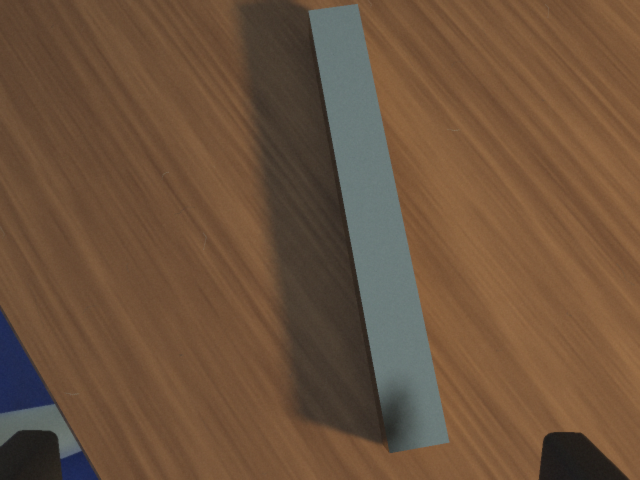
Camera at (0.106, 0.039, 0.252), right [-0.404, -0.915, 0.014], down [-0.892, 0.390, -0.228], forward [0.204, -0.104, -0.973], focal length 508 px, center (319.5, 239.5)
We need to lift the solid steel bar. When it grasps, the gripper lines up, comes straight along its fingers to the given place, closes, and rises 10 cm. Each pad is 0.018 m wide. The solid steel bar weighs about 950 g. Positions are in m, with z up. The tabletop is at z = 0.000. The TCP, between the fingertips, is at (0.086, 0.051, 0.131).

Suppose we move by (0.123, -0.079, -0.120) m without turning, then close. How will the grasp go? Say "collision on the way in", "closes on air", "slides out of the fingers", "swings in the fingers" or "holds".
swings in the fingers

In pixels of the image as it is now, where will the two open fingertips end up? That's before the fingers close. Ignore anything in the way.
(249, 116) and (454, 119)

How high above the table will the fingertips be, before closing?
0.011 m

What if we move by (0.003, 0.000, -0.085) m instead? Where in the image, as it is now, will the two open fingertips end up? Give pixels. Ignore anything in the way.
(166, 413) and (440, 414)

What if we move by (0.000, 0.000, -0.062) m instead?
(149, 428) and (460, 429)
